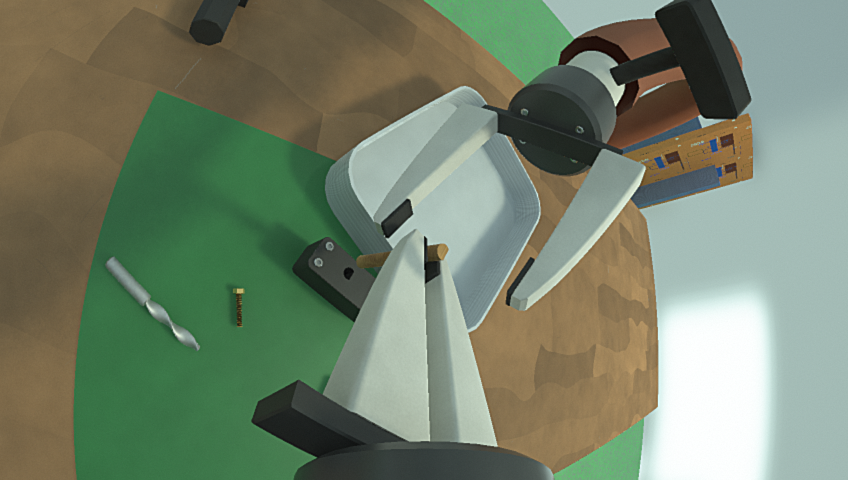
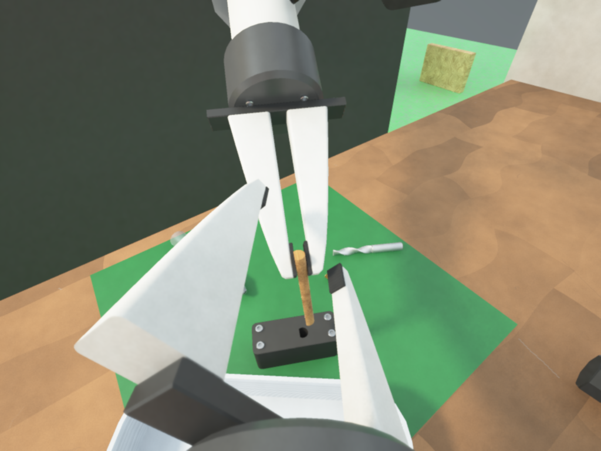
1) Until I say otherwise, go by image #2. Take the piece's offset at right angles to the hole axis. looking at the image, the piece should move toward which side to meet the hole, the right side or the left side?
the left side
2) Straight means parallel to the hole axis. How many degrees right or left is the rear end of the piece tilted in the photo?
4° left.
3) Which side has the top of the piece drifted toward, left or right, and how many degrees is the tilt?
Left, 4°
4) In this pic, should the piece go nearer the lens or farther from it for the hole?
Farther
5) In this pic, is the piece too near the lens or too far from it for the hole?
Too near
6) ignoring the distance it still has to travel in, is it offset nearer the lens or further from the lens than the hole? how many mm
nearer the lens, 1.2 mm
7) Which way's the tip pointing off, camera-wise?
Toward the camera.
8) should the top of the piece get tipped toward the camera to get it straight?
yes
